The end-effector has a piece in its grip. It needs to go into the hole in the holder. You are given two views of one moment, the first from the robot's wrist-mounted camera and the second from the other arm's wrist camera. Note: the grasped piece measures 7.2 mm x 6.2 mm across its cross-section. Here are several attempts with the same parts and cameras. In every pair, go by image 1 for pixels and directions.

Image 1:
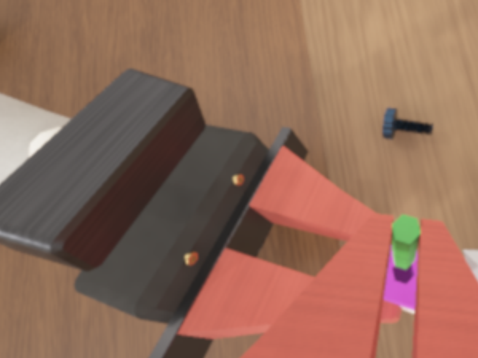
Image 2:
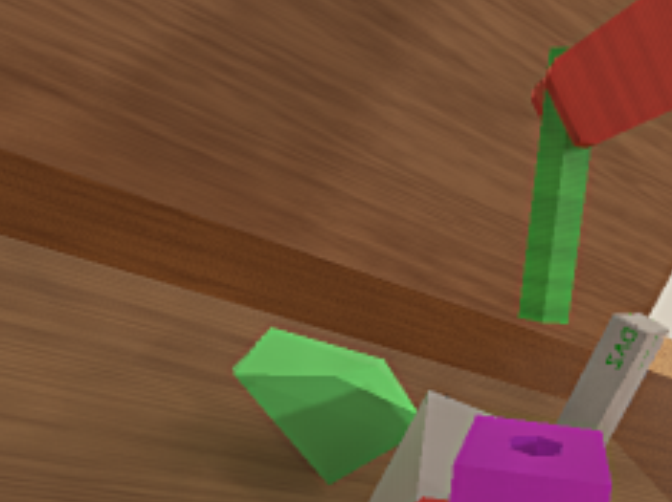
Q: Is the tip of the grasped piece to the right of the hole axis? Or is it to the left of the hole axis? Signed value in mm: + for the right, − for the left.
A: 0
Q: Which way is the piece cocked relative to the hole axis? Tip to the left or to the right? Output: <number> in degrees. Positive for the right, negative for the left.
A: 0.0
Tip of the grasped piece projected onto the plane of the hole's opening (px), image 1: (402, 267)

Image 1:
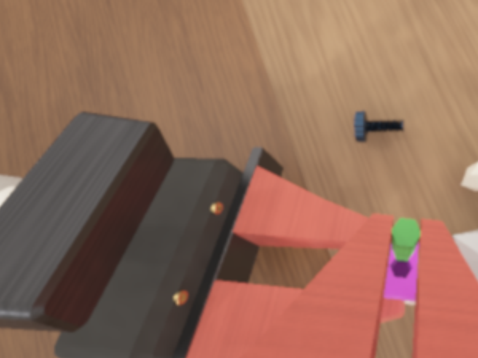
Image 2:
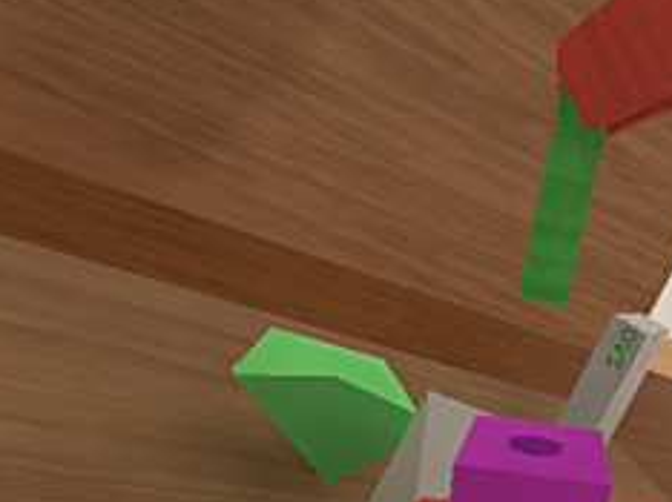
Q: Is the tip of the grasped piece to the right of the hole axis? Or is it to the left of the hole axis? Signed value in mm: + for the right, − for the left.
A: 0
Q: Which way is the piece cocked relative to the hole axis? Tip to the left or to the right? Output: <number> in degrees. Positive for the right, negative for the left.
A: -0.3
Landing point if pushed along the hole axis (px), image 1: (402, 262)

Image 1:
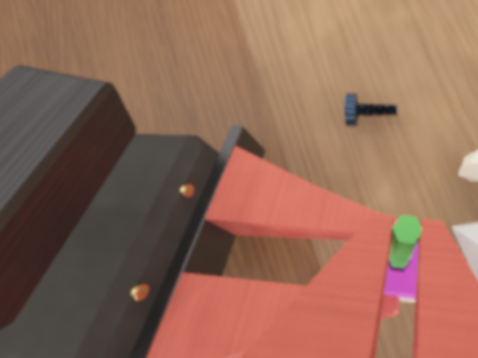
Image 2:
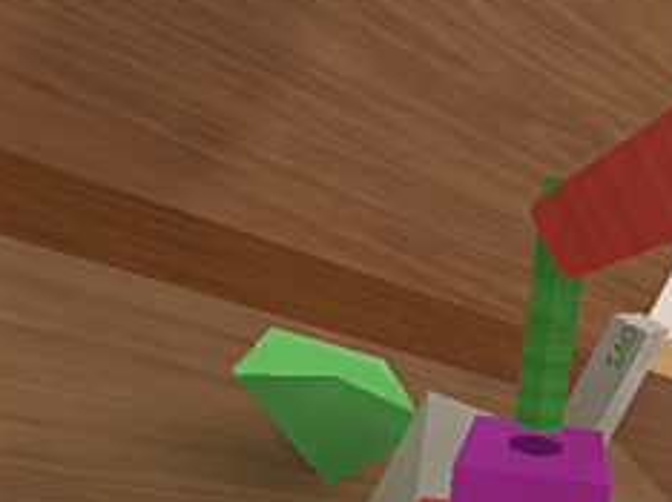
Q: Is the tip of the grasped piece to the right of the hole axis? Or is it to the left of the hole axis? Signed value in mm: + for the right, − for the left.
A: 0
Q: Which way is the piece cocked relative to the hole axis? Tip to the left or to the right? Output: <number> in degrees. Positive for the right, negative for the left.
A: +0.1
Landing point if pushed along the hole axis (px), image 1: (398, 258)

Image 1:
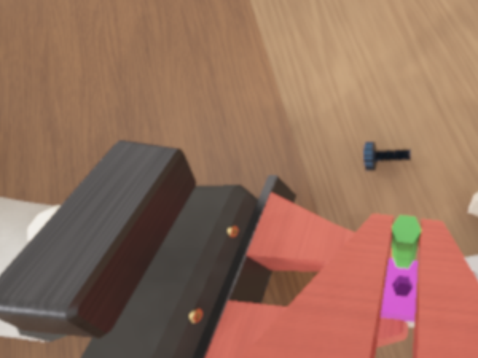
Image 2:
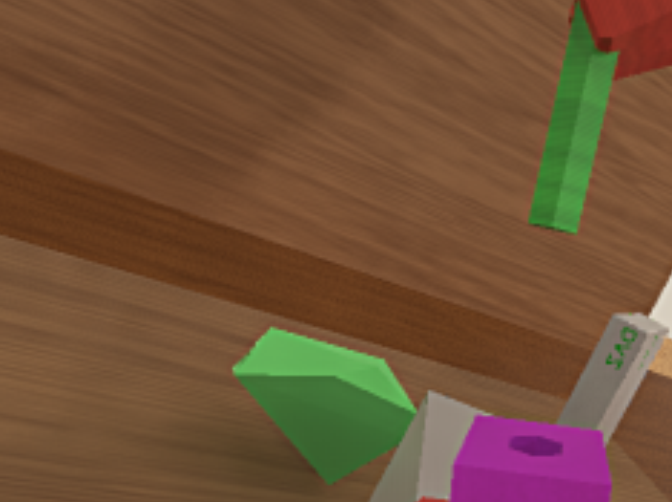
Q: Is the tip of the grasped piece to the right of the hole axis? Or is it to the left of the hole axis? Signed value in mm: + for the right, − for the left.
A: +1
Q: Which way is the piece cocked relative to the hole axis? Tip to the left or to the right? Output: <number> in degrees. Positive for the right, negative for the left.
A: -3.1
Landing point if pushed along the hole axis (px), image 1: (406, 282)

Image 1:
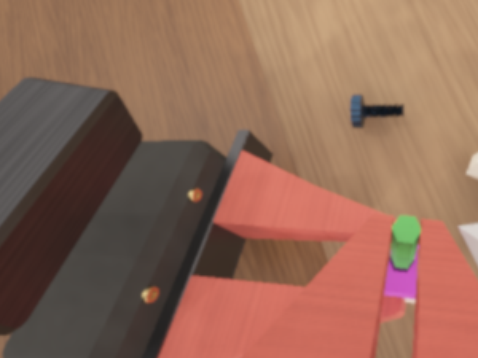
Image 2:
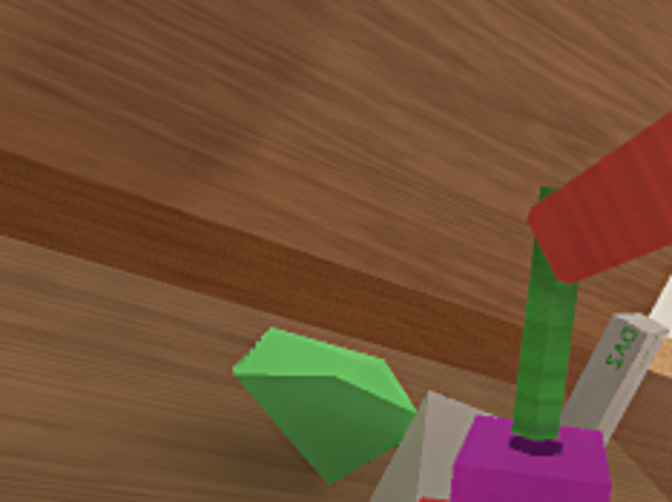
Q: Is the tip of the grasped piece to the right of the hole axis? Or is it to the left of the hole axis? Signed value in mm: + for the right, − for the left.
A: 0
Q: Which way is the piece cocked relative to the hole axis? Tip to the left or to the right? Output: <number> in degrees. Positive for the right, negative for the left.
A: -0.5
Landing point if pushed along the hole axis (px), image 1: (402, 258)

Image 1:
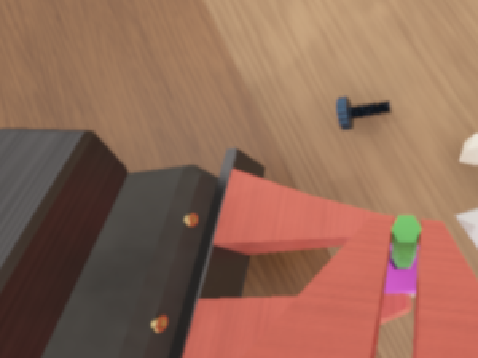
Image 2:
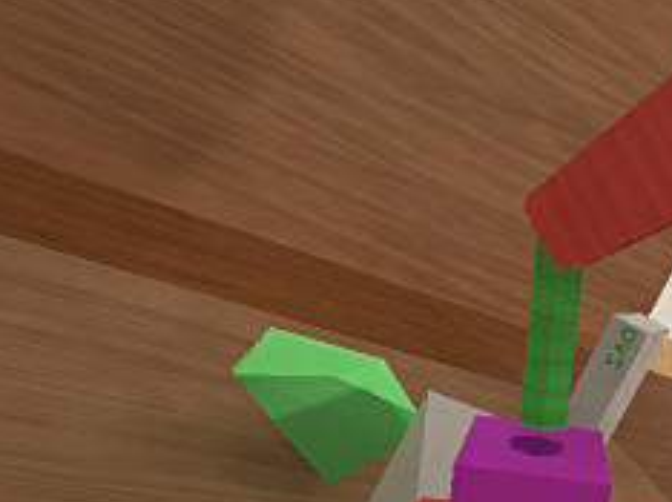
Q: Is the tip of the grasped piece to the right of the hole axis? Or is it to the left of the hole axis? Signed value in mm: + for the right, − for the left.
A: +1
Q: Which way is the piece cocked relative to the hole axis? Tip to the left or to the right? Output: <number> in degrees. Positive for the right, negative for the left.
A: -3.6
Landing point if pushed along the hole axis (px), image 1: (404, 259)
